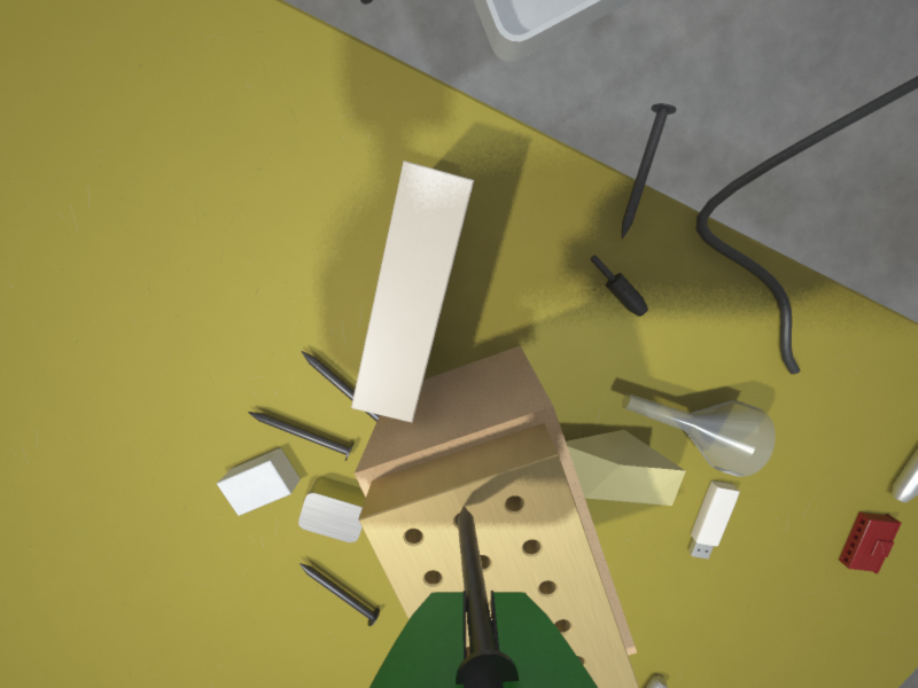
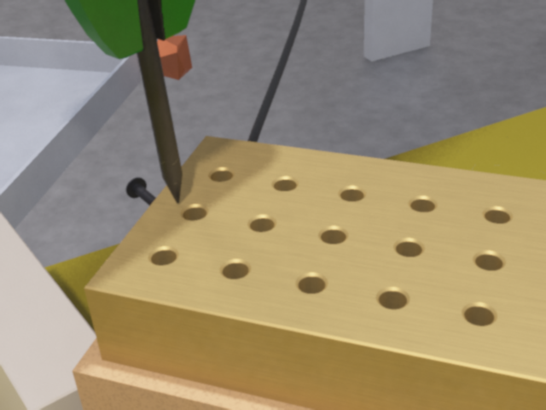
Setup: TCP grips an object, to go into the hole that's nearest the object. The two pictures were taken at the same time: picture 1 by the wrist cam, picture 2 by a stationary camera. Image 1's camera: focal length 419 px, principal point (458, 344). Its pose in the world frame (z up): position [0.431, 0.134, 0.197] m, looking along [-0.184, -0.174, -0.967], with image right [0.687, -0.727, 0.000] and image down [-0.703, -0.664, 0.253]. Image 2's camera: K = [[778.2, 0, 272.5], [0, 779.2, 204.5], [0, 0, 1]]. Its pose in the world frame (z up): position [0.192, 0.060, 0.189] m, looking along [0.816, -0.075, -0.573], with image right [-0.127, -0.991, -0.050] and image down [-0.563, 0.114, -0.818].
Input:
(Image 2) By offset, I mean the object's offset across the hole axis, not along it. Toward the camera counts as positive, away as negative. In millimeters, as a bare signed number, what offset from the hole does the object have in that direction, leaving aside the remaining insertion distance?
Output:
-4.6

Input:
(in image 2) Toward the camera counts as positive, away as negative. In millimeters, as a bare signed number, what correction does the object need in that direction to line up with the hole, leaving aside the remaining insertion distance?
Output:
4.6

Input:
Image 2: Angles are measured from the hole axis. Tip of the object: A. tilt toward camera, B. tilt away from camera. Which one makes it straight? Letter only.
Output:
B

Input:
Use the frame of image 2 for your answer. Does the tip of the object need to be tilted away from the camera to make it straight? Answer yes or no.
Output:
yes

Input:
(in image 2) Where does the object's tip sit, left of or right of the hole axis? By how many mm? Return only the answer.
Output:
Left, 4.0 mm

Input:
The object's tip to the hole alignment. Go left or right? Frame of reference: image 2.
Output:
Right

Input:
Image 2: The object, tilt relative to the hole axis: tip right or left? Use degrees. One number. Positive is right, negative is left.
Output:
2.7

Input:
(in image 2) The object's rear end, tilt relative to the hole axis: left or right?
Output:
Left
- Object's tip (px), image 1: (463, 507)
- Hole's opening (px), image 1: (463, 521)
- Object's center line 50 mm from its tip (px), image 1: (478, 618)
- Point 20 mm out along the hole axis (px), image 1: (464, 564)
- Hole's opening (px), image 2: (194, 212)
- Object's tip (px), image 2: (177, 202)
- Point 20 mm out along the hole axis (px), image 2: (185, 147)
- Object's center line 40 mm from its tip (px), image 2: (149, 58)
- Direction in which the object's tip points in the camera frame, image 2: [0.12, 0.88, 0.46]
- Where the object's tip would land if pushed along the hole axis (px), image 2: (178, 204)
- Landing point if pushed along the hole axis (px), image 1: (463, 506)

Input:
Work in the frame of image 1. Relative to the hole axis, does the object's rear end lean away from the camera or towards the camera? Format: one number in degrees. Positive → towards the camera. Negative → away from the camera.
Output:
7.9

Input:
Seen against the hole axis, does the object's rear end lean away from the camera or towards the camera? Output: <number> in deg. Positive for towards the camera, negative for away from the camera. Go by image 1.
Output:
7.9

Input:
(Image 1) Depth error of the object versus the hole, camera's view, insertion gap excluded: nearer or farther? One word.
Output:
nearer

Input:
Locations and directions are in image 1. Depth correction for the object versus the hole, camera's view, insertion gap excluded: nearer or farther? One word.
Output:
farther
